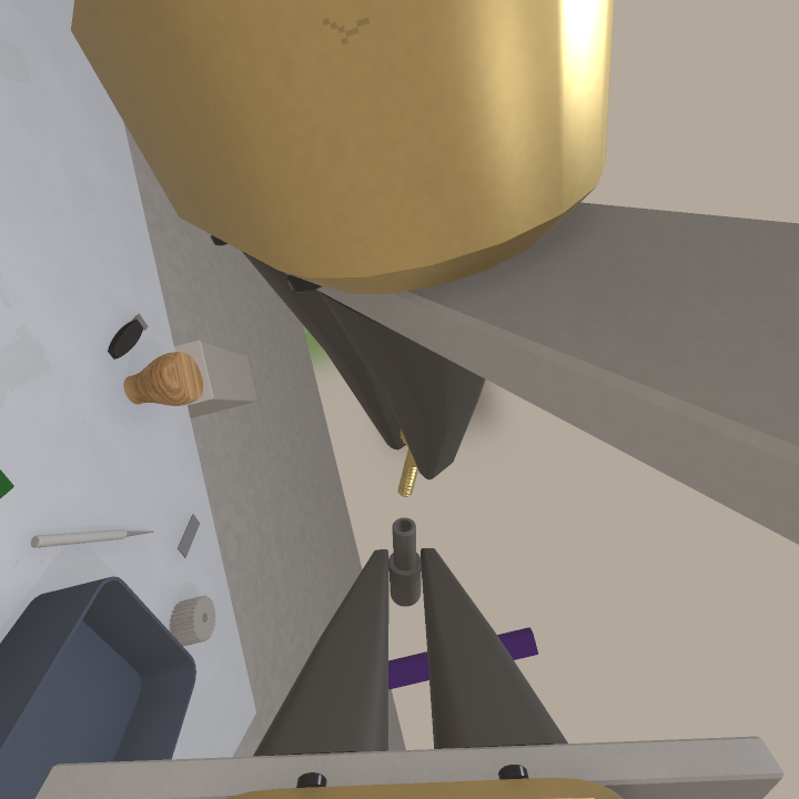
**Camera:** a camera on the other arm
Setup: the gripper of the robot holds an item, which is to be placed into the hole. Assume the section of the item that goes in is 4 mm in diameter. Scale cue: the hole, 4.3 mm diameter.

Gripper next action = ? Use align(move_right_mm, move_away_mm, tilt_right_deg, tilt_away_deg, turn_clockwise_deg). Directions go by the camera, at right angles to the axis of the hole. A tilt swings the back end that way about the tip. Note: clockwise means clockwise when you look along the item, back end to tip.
align(-0.4, -0.2, -11, 7, 0)
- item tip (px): [404, 491]
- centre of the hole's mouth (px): [404, 525]
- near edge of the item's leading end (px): [404, 497]
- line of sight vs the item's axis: 40.3°
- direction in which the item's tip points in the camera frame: [-0.17, 0.78, 0.60]
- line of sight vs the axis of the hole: 41.6°
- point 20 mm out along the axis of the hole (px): [402, 471]
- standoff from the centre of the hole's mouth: 12.9 mm
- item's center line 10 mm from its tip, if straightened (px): [404, 462]
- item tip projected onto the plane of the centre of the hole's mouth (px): [405, 525]
